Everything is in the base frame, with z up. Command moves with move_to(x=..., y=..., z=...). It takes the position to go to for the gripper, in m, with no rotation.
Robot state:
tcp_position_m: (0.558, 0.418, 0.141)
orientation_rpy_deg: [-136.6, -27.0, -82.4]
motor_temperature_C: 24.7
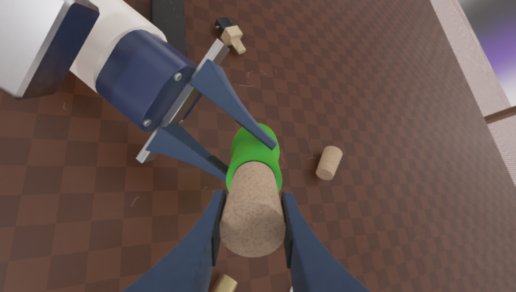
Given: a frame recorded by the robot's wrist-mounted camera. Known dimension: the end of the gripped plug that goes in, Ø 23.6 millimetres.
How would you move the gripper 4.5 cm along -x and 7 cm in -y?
move_to(x=0.513, y=0.348, z=0.141)
